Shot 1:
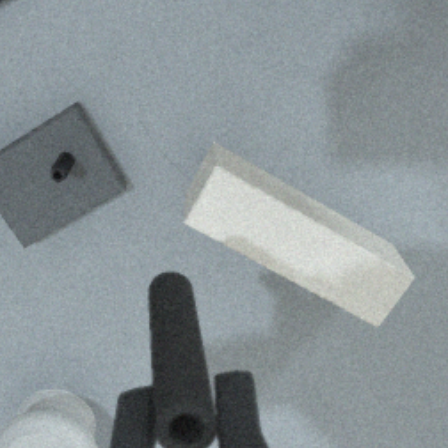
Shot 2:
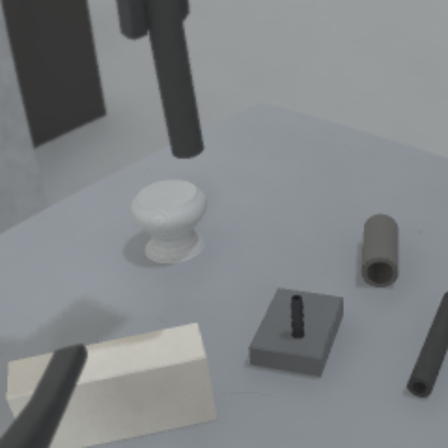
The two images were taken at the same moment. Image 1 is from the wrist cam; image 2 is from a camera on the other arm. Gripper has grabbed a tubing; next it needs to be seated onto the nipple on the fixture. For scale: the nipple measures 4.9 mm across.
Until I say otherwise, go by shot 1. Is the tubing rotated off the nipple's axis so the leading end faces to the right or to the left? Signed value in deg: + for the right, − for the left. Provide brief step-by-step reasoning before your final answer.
Leading end at (170, 292)
50 mm back along its center line: (184, 419)
If it were straight, that would be at (162, 422)
The difference has a component of 20.0 px to the right
At about 6.79 px/mm, that's 20.0 / 6.79 = 2.9 mm
Its rear end leans asin(2.9 / 50) = 3° that way, so its leading end points to the left
Answer: -3

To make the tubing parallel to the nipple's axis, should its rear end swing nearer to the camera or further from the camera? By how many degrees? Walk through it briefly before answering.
Leading end at (170, 292)
50 mm back along its center line: (184, 419)
If it were straight, that would be at (162, 422)
The difference has a component of 9.8 px nearer to the camera
At about 5.94 px/mm, that's 9.8 / 5.94 = 1.6 mm
Its rear end leans asin(1.6 / 50) = 2° that way, so its leading end points further from the camera
Answer: Further, 2°

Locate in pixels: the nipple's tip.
(57, 175)

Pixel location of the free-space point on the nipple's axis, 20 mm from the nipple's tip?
(45, 195)

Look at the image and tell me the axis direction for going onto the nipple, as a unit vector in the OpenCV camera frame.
[0.00, -0.51, 0.86]

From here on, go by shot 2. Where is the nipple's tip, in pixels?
(296, 297)

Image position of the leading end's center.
(188, 151)

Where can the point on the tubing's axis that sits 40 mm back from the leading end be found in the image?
(163, 14)

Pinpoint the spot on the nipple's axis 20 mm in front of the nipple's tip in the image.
(294, 250)

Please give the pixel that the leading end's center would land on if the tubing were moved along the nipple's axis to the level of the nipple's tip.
(213, 332)

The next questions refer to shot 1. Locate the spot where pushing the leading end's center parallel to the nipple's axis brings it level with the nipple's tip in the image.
(176, 200)

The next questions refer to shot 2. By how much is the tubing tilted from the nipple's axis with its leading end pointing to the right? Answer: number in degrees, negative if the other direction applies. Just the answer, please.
3

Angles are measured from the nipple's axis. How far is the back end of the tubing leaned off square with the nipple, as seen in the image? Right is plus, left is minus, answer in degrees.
-3°
